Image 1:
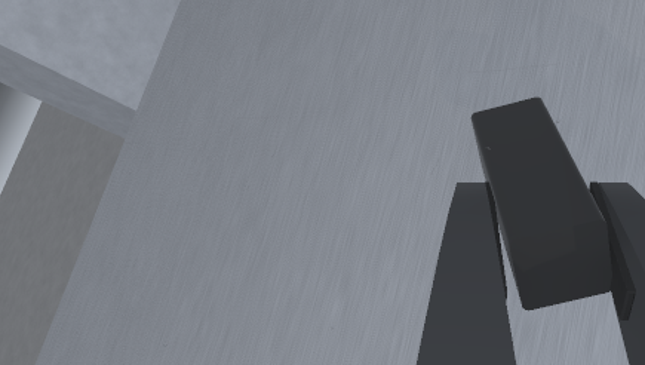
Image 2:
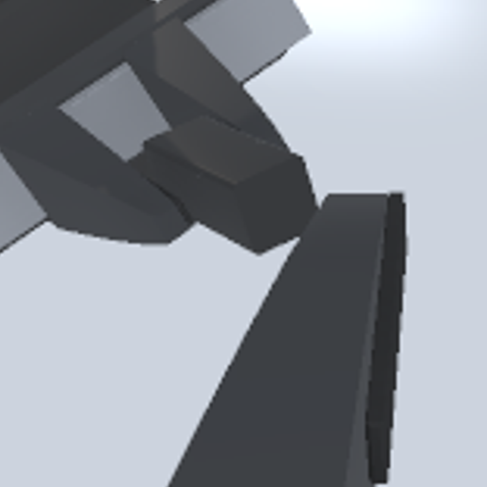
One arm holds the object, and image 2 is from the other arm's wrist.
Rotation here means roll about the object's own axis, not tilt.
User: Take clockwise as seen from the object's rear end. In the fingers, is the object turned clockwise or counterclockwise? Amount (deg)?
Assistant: Counterclockwise, 14°
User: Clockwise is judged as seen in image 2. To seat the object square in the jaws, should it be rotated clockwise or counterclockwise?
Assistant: Counterclockwise
